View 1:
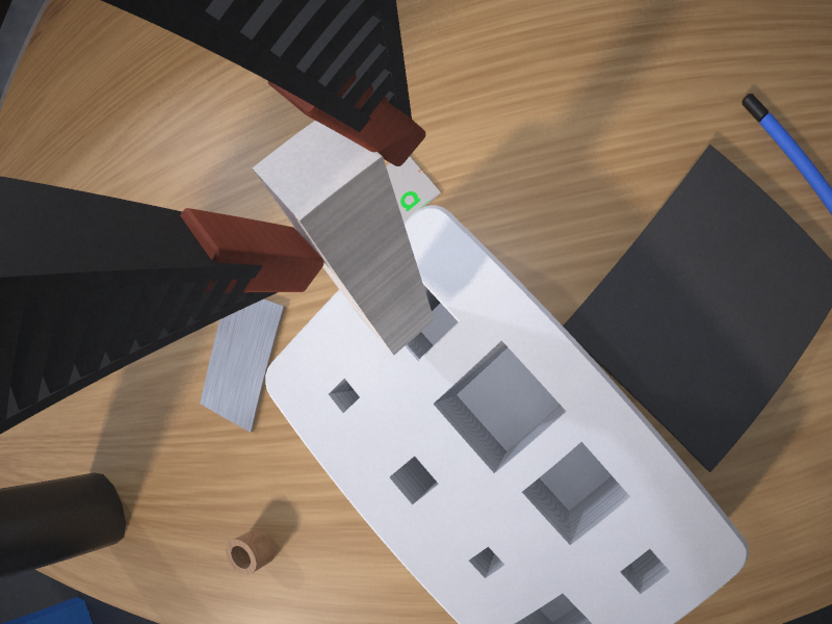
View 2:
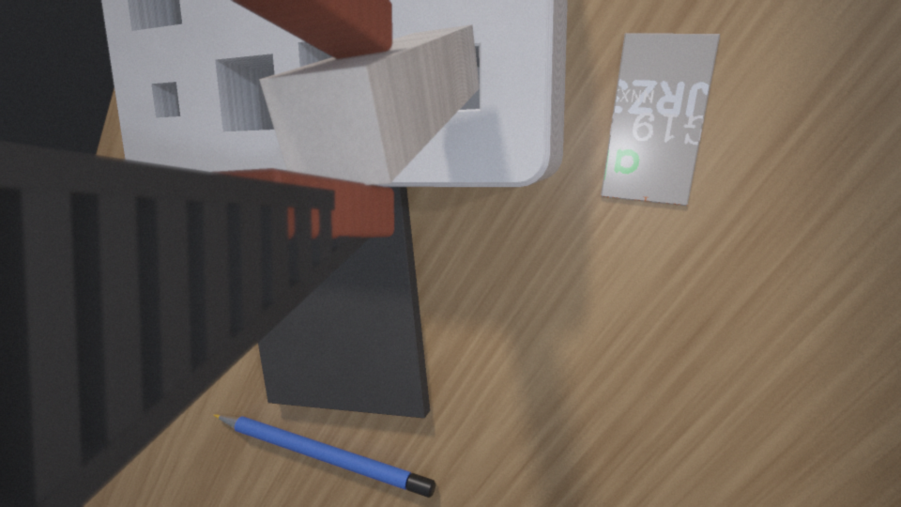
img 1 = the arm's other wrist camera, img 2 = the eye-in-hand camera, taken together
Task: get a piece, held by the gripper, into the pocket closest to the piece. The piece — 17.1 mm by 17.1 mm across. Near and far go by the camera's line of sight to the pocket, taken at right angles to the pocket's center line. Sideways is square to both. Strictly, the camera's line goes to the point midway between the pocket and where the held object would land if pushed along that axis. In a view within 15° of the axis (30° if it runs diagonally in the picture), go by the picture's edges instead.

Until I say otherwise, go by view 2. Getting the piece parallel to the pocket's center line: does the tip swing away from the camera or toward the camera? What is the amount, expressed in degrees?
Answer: 12.4 deg toward
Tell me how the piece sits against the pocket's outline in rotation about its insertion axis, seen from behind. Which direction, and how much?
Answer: Counterclockwise, 2.1 degrees
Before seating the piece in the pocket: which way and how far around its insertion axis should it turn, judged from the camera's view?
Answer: clockwise 2.1°
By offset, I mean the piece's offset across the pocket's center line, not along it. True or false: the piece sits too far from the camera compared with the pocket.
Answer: False
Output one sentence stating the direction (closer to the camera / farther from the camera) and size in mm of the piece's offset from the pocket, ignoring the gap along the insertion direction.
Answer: The piece is 1.0 mm closer to the camera.
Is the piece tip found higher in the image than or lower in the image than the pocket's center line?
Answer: higher
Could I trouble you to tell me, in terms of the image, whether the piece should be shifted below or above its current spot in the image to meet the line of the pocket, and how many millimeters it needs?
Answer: Below, 4.4 mm
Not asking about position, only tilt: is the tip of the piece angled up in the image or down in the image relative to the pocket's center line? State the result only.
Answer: up
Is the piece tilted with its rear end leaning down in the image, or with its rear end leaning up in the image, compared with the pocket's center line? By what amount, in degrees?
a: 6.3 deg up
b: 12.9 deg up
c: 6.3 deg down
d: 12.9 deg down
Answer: d
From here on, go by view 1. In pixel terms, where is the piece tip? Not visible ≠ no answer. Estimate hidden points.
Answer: x=397, y=319
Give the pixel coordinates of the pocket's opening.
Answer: x=420, y=320
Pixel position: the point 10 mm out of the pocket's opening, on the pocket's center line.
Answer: x=411, y=318
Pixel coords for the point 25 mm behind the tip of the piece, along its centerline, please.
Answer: x=380, y=288
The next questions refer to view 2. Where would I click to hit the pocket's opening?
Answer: x=450, y=79
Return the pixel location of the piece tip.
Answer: x=447, y=60
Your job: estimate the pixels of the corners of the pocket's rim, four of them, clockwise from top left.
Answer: x=422, y=50, x=478, y=45, x=479, y=108, x=423, y=111
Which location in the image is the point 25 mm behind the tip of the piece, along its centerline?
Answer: x=423, y=74
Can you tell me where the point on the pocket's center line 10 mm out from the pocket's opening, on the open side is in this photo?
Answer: x=439, y=74
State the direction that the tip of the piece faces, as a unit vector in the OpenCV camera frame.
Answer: [0.22, -0.48, 0.85]
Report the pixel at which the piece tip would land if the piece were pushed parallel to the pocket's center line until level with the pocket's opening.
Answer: x=458, y=67
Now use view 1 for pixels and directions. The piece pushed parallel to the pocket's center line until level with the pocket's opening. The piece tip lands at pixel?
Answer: x=408, y=321
